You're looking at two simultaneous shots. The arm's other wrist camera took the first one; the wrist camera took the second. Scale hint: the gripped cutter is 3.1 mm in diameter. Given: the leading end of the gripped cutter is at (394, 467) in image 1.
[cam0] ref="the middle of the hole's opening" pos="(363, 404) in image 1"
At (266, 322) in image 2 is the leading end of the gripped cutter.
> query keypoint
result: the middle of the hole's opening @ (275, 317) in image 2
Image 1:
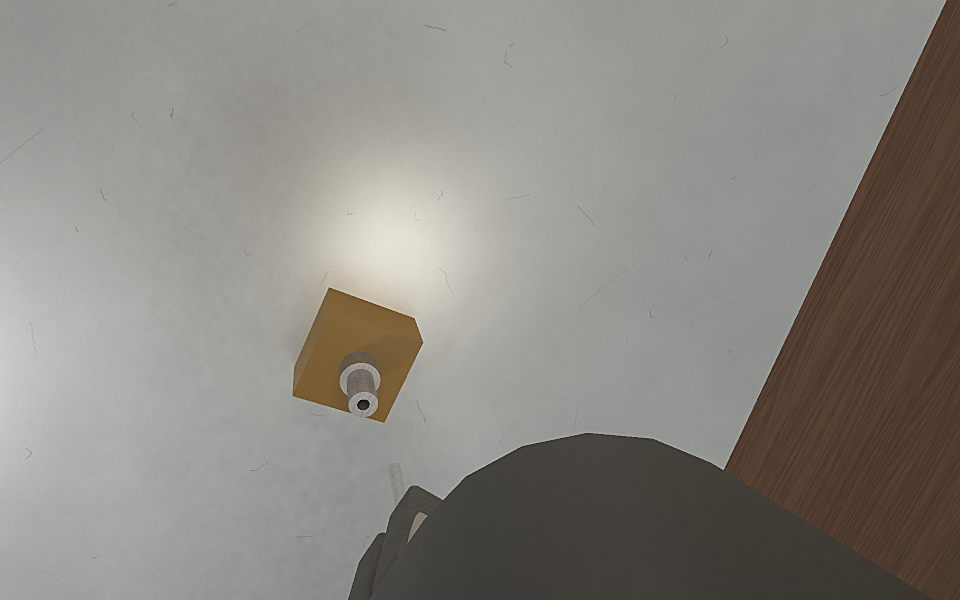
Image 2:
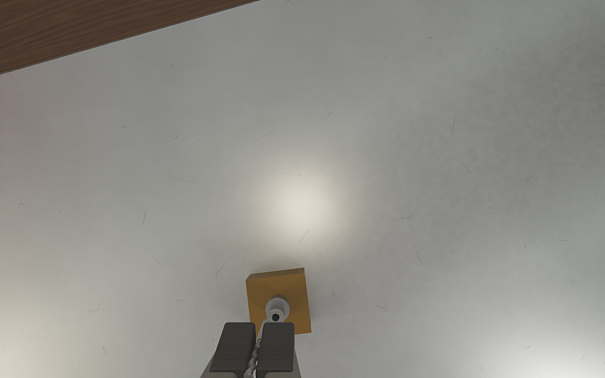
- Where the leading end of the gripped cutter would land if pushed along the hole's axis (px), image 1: (383, 407)
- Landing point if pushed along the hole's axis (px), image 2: (271, 305)
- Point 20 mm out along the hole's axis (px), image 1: (368, 443)
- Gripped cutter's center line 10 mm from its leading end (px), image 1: (399, 492)
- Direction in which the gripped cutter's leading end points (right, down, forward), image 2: [0.00, 0.05, 1.00]
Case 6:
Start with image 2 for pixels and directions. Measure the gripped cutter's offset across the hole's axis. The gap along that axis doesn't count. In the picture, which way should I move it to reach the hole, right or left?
right
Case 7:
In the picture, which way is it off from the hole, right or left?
left
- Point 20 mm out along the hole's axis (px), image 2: (272, 329)
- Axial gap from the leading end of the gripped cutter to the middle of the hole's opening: 30 mm
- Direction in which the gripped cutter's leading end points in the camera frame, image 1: [-0.23, -0.36, 0.90]
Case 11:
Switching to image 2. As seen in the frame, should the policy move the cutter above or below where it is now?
Below
